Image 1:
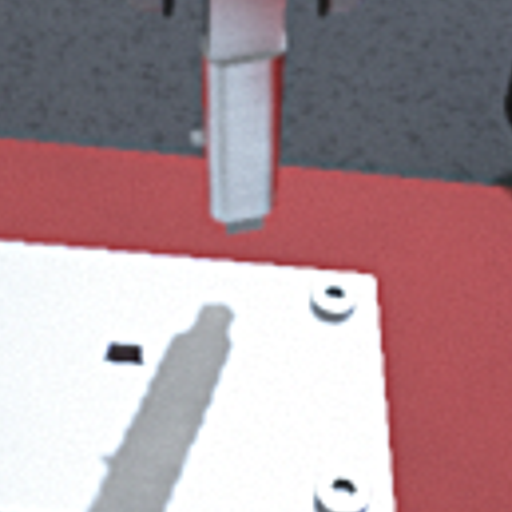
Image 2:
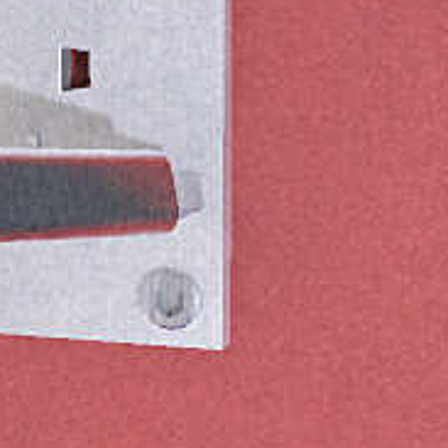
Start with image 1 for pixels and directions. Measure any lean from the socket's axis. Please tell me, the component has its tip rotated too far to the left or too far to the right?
Too far to the right.
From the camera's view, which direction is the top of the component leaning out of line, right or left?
Left
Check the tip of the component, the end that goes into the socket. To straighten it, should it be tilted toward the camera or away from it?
Toward the camera
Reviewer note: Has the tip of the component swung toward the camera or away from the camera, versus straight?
The tip has swung 22° away from the camera.
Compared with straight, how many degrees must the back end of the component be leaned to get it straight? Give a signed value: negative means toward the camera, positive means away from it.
+22°
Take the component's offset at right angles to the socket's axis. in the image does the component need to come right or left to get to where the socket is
left
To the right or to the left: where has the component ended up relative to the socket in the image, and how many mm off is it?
To the right, 13.0 mm
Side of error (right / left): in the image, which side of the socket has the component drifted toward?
Right
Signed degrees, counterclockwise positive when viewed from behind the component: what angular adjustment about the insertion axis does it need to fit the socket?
-15
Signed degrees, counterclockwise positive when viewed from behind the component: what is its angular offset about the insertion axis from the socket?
+15
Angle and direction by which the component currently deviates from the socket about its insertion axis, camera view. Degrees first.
15° counterclockwise
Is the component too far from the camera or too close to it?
Too far from the camera, by 15.9 mm.
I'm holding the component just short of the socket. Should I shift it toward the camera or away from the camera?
I should shift it toward the camera.
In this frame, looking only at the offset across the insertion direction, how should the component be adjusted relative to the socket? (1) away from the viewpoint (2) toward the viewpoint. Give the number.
2
